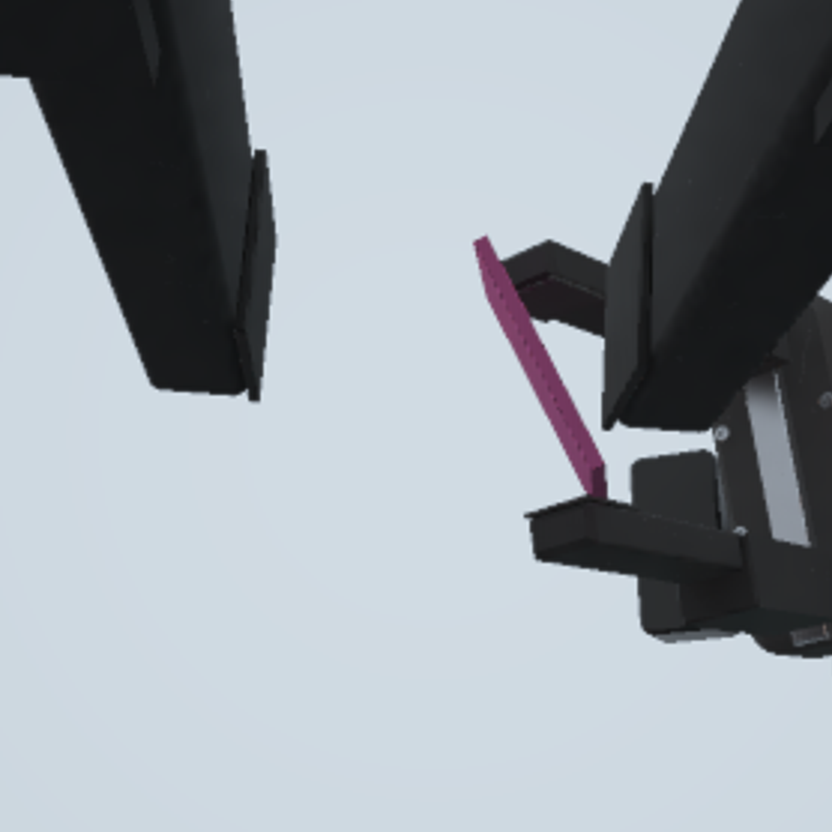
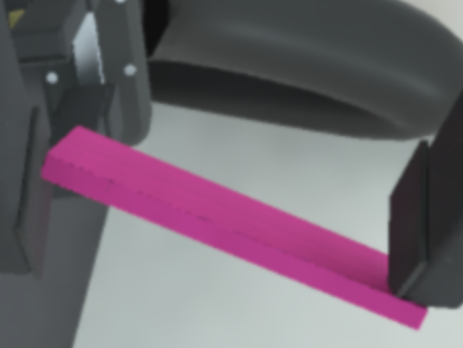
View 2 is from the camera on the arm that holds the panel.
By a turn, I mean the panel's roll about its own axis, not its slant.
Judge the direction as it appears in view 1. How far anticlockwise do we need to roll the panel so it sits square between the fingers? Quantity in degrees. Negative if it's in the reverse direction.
-18
